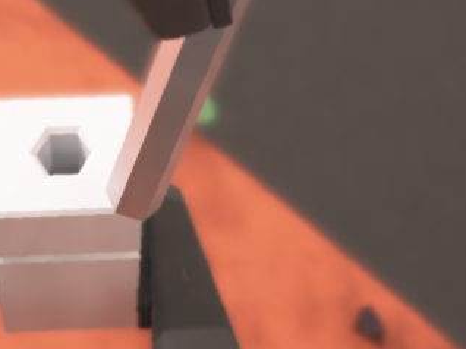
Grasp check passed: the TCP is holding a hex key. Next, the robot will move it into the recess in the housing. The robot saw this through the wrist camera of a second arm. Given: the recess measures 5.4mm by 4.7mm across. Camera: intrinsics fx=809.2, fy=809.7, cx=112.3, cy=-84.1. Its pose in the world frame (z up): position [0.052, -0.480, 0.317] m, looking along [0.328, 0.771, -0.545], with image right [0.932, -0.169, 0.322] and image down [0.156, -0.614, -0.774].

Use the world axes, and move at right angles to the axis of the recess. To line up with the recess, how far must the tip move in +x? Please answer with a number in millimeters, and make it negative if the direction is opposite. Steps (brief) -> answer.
Move right ≈ -6.2 mm, along [0.94, -0.15, 0.31]
Move away from the camera ≈ 7.0 mm, along [0.14, 0.99, 0.05]
x: -6.2 × 0.94 + 7.0 × 0.14 = -4.8 mm
Answer: -4.8
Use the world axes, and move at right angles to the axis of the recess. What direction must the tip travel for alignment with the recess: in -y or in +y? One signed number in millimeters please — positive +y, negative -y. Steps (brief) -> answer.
Move right ≈ -6.2 mm, along [0.94, -0.15, 0.31]
Move away from the camera ≈ 7.0 mm, along [0.14, 0.99, 0.05]
y: -6.2 × -0.15 + 7.0 × 0.99 = 7.9 mm
Answer: 7.9
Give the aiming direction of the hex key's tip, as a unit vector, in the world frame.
[0.02, -0.13, -0.99]
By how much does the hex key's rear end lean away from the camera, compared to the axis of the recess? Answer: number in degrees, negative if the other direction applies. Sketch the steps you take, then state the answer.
Tip at [131, 201]
10 mm back along its center line: [165, 116]
If it were straight, that would be at [134, 130]
The difference has a component of 17.8 px away from the camera
At about 10.15 px/mm, that's 17.8 / 10.15 = 1.8 mm
Its rear end leans asin(1.8 / 10) = 10° that way, so its tip points towards the camera
Answer: 10
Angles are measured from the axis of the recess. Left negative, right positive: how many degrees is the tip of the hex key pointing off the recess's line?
-16°
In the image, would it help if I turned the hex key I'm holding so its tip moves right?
Yes
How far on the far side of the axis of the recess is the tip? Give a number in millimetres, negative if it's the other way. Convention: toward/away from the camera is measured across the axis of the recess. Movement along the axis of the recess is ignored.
-7.0
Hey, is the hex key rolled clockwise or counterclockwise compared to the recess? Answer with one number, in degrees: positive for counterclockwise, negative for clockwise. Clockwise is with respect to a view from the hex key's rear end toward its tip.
-13
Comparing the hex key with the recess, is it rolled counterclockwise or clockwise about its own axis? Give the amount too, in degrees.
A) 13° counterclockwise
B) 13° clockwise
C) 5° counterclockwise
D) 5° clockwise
B
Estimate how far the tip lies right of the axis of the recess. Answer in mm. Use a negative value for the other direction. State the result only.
6.2
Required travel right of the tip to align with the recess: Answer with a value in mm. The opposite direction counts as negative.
-6.2
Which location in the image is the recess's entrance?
[63, 150]
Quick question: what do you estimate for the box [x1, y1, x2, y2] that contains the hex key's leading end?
[105, 179, 157, 223]
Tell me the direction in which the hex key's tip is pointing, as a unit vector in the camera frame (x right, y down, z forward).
[-0.27, 0.85, 0.44]
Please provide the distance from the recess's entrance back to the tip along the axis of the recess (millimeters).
2.3 mm
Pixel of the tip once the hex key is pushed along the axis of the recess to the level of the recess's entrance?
[130, 215]
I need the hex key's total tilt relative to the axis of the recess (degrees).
19°
